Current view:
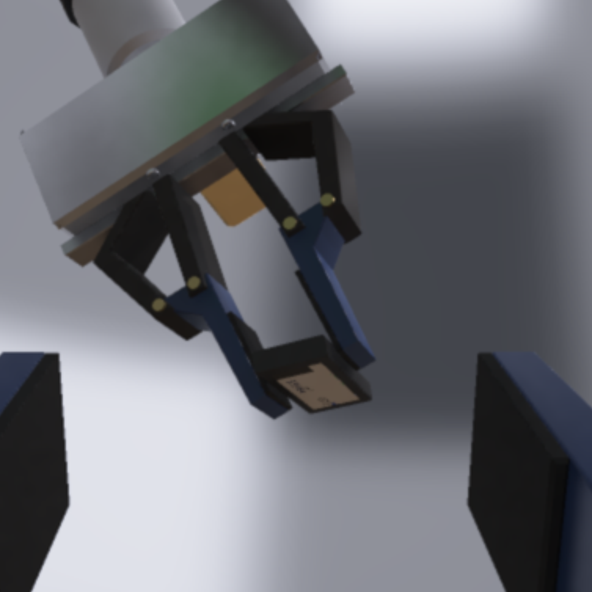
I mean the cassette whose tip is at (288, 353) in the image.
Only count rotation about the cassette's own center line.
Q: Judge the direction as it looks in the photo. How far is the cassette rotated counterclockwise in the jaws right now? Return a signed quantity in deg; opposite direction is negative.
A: -18.1
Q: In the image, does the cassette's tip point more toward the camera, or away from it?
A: toward
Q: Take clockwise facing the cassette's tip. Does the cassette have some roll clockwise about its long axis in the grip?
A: yes
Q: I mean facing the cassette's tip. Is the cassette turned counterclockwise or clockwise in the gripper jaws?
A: clockwise
